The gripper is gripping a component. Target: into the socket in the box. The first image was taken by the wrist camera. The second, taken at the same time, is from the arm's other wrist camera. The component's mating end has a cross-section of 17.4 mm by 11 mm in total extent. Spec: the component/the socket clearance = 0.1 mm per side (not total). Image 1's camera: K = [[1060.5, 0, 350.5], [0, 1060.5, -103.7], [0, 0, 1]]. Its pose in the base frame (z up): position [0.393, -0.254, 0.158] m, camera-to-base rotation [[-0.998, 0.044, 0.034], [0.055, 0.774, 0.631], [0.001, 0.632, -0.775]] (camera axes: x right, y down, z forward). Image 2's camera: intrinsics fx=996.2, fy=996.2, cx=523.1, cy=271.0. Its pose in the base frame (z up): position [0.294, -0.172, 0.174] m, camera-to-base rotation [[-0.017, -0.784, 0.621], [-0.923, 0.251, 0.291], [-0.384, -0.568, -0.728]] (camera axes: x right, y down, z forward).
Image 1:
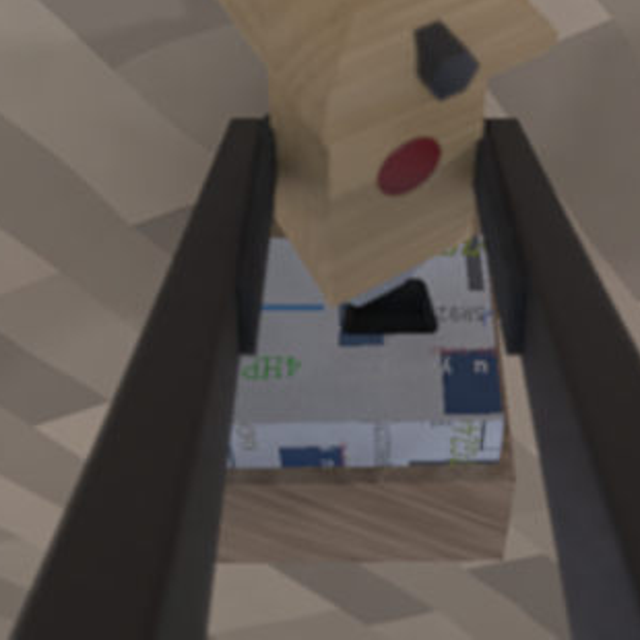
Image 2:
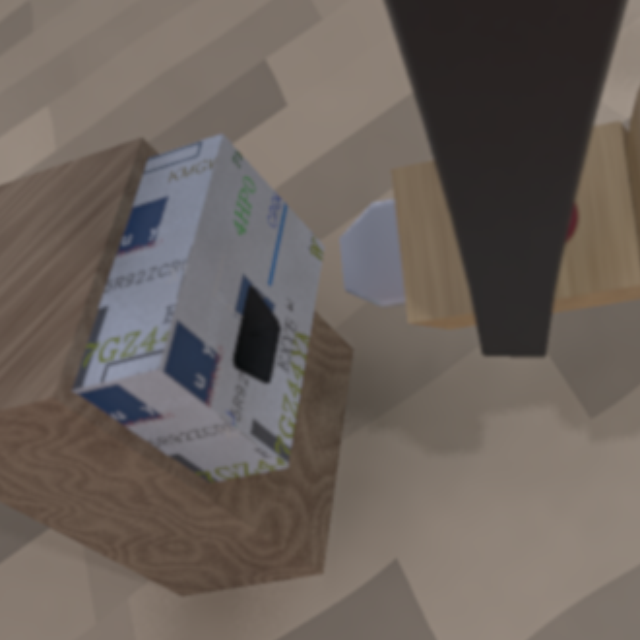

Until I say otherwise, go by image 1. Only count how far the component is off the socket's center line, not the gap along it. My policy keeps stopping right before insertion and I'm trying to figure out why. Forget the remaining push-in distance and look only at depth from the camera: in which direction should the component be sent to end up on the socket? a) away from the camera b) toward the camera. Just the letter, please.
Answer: a
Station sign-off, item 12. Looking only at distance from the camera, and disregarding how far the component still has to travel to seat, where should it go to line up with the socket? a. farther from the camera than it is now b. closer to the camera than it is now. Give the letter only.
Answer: a
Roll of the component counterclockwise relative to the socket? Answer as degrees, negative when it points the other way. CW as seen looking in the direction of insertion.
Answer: 30
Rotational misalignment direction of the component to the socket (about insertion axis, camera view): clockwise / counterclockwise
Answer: counterclockwise
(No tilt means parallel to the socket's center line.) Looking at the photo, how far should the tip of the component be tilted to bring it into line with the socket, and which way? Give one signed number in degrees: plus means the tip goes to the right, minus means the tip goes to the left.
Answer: 2°
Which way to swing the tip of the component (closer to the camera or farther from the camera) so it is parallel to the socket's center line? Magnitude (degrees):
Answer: 4° farther
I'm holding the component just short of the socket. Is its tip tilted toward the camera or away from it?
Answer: Toward the camera.
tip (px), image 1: (372, 280)
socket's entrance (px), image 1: (389, 305)
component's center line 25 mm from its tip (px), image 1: (373, 177)
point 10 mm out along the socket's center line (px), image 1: (388, 275)
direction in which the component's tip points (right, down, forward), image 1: [0.00, 0.82, 0.57]
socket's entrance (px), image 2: (258, 338)
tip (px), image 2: (350, 265)
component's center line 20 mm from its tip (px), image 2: (461, 245)
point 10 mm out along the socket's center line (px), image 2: (306, 327)
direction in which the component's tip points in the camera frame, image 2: [-0.95, 0.17, 0.27]
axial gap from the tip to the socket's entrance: 23.9 mm
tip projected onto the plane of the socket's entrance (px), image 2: (231, 297)
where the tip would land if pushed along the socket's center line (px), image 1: (374, 354)
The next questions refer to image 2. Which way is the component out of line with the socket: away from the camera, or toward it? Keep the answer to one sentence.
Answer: It is out of line toward the camera.
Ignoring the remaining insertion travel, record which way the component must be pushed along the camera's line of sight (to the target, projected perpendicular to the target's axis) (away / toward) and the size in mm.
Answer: Away, 4.9 mm
